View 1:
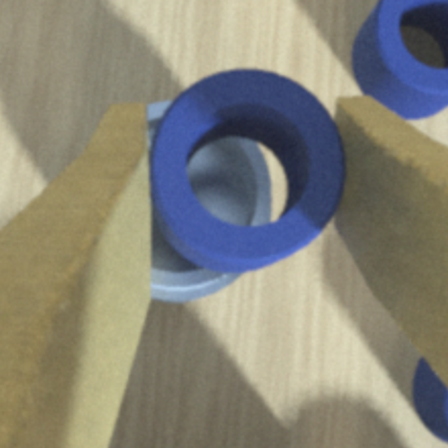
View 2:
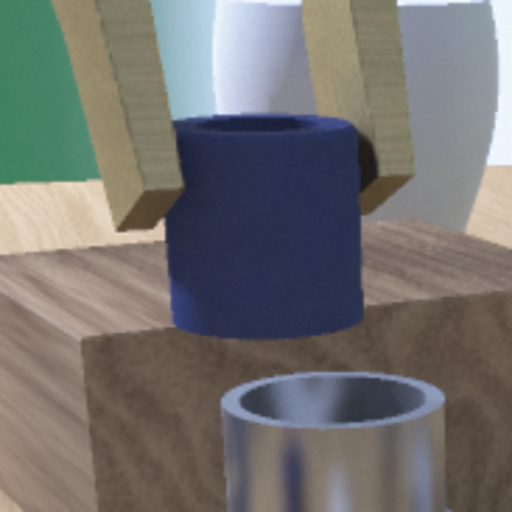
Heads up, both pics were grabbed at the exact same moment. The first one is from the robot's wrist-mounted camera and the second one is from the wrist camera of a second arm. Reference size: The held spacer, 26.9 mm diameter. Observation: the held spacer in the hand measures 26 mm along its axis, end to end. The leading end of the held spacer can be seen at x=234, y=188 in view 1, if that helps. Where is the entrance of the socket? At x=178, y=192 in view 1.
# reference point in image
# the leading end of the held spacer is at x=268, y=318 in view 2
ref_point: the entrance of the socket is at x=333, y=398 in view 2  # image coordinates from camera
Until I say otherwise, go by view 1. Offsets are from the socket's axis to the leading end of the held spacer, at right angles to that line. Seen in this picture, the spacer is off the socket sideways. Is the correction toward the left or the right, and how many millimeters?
Toward the left, 8.8 mm

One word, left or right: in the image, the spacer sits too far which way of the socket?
right

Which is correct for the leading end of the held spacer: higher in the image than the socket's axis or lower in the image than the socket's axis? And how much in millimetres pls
1.0 mm lower
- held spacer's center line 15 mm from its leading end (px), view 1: x=242, y=175
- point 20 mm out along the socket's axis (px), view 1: x=179, y=176
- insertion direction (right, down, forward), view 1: [0.02, 0.25, 0.97]
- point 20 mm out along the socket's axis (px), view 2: x=327, y=257
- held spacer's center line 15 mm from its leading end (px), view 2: x=262, y=207
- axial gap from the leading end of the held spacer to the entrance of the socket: 12.1 mm
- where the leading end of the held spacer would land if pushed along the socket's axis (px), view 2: x=273, y=403
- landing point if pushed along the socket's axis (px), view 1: x=229, y=198
